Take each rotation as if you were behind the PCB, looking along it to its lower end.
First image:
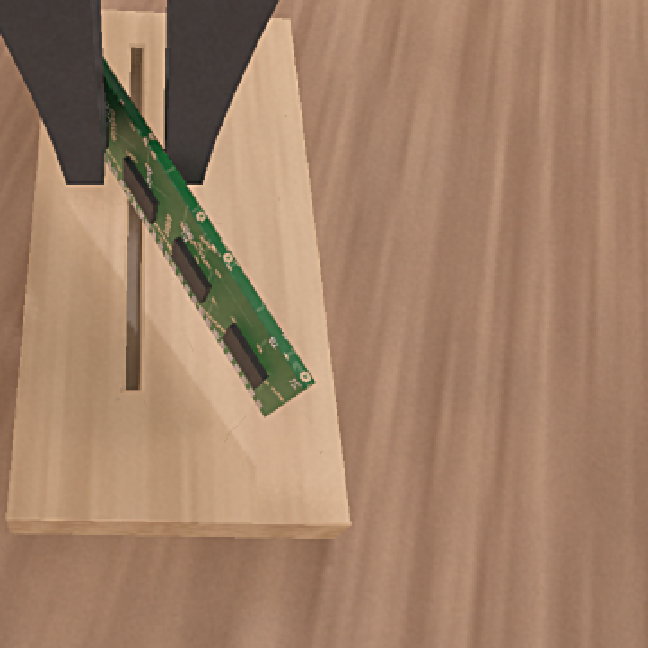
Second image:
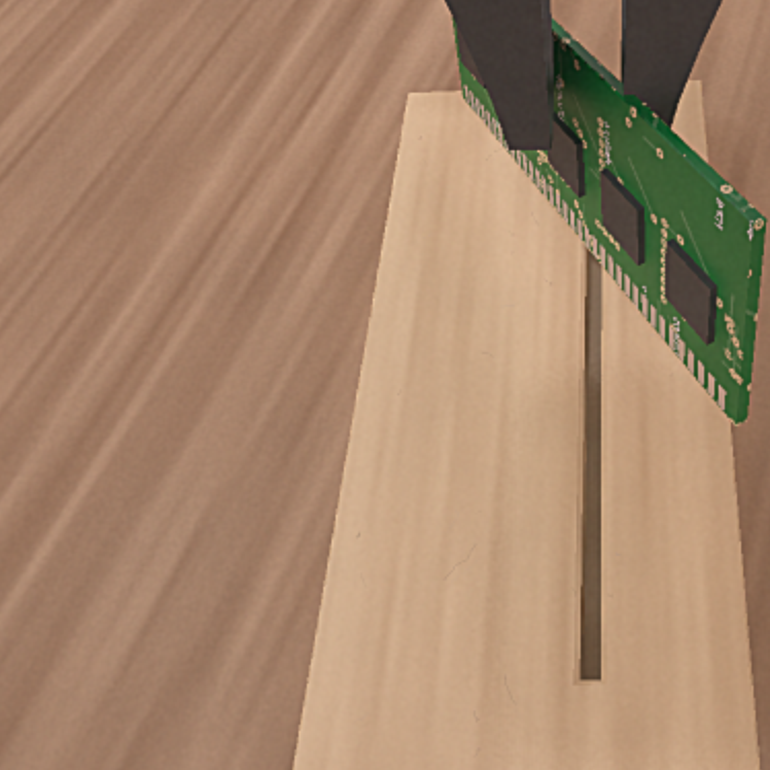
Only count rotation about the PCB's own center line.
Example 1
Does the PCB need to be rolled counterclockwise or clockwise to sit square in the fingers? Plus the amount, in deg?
Clockwise, 31 deg
